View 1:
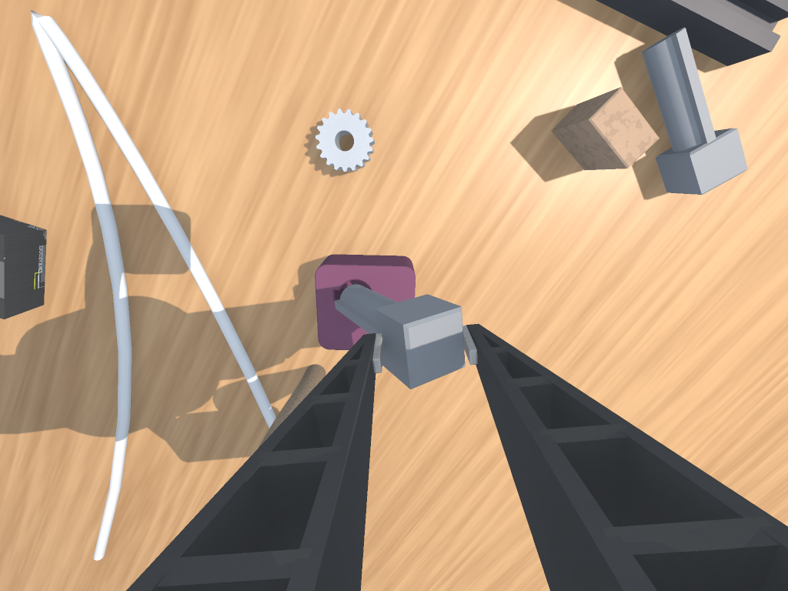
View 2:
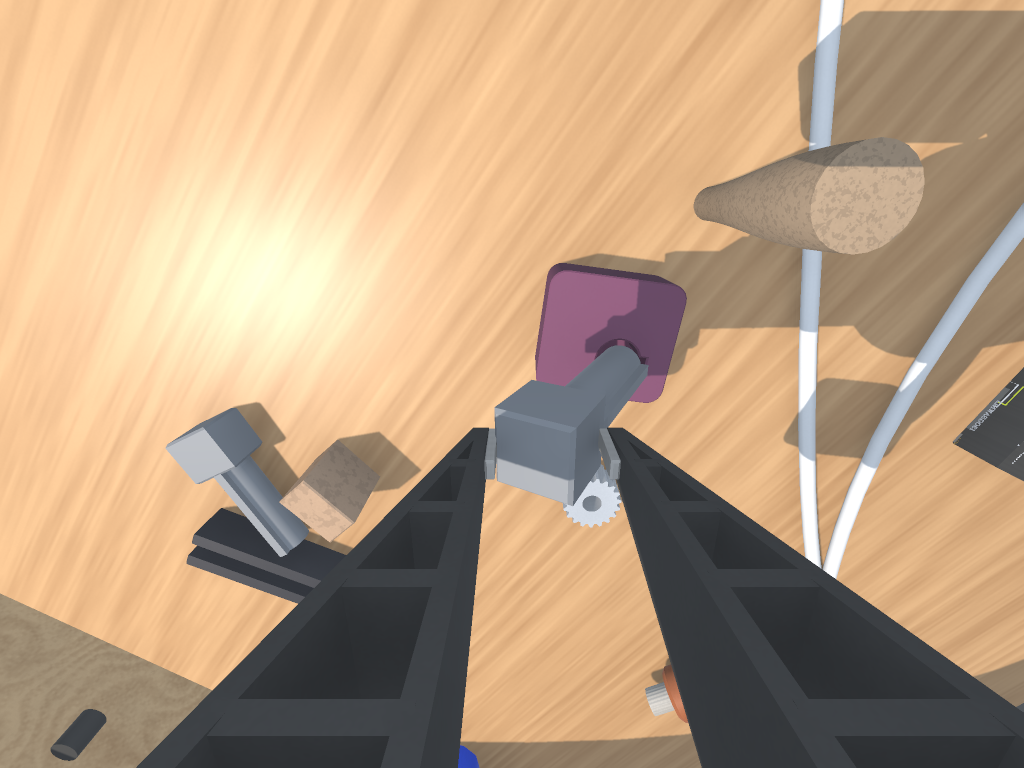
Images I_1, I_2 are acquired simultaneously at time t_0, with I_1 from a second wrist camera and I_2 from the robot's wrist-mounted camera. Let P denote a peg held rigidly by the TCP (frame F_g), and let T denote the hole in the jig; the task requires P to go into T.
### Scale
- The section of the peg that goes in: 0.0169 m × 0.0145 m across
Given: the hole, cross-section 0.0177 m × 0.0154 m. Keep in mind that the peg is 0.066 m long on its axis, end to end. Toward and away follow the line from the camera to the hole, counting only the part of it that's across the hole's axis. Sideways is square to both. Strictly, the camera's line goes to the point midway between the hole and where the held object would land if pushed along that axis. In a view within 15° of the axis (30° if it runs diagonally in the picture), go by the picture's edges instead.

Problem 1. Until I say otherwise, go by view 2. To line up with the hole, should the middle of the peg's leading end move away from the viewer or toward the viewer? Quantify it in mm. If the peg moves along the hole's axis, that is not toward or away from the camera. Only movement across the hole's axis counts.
Away, 0.2 mm
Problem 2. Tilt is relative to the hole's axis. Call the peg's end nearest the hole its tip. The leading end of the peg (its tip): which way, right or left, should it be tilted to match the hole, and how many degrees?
Left, 25°
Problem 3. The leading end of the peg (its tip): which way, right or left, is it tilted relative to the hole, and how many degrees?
Right, 25°
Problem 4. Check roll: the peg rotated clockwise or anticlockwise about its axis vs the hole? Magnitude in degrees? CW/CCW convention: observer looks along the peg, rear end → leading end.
Anticlockwise, 7°
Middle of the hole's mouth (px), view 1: (355, 295)
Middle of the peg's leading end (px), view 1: (354, 299)
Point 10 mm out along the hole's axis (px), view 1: (353, 303)
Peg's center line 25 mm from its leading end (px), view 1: (378, 313)
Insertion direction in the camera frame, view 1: [-0.02, -0.32, 0.95]
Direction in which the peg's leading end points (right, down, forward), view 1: [-0.48, -0.20, 0.85]
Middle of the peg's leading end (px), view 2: (620, 365)
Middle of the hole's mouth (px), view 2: (617, 361)
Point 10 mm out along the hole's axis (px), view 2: (623, 370)
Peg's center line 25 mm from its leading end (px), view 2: (594, 392)
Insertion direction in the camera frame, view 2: [0.02, -0.36, 0.93]
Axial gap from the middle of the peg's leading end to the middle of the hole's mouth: 5.2 mm
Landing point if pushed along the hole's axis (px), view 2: (617, 360)
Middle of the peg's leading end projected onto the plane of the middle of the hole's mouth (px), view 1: (356, 296)
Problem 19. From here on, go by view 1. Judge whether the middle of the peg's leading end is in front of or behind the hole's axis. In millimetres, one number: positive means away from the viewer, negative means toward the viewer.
0.1
